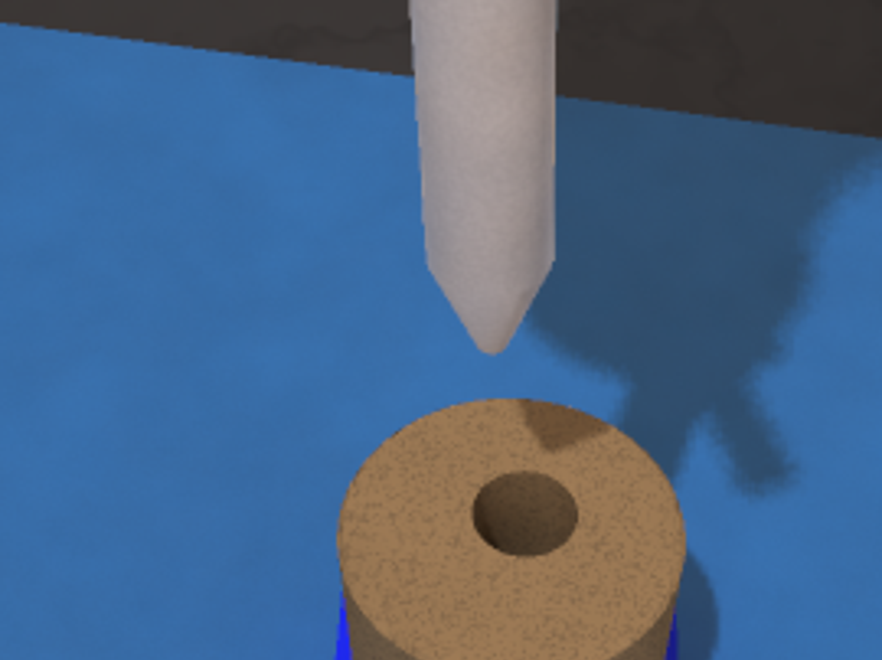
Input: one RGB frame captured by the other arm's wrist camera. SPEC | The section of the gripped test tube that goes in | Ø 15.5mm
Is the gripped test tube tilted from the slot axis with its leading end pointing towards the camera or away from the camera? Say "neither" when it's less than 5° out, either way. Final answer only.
Towards
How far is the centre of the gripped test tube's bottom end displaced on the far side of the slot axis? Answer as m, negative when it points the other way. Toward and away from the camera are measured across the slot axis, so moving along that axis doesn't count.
-0.0050
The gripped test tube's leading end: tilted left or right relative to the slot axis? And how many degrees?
2° right
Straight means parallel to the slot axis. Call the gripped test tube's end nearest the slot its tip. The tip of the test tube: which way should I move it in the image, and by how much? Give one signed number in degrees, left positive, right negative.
2°
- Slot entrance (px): (525, 513)
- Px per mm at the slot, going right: 6.5
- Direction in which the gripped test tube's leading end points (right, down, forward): [-0.05, 0.67, 0.74]
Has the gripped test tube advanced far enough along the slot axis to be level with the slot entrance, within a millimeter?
No
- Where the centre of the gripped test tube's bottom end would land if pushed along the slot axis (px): (489, 538)
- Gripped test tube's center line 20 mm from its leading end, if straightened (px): (493, 229)
